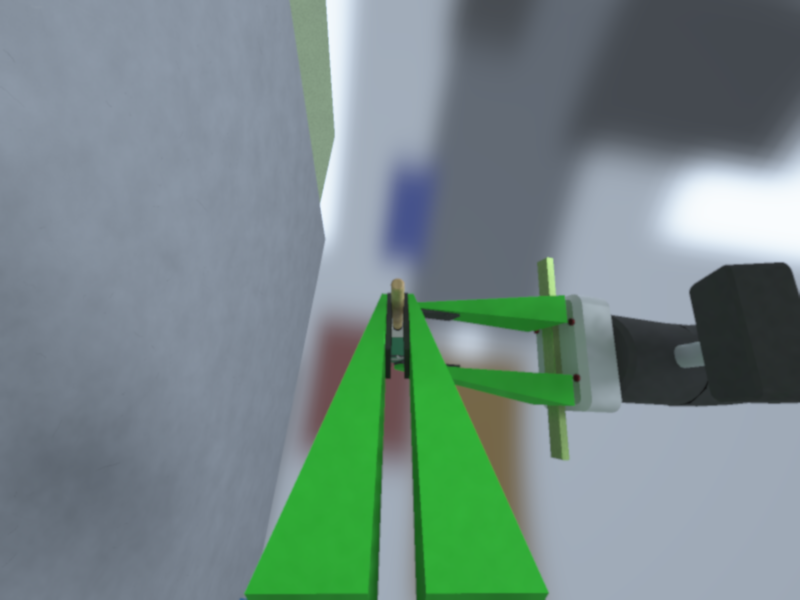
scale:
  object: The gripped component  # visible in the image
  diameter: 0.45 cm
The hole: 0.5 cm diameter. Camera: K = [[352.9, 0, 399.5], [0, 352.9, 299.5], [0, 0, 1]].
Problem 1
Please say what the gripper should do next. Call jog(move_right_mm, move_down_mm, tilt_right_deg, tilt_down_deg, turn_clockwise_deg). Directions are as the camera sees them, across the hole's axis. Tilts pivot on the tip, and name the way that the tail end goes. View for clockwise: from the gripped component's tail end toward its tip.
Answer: jog(0.0, 0.0, 0, 0, 0)
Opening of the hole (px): (397, 326)
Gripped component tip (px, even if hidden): (397, 324)
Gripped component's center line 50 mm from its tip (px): (397, 298)
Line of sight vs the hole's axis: 11 deg
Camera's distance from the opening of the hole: 18.0 cm
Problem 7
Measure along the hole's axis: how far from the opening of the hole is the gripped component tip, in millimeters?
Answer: Unclear from nearly end-on: roughly 0 to 9 mm. A look from the side would settle it.
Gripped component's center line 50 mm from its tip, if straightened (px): (397, 298)
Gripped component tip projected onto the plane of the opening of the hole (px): (397, 326)
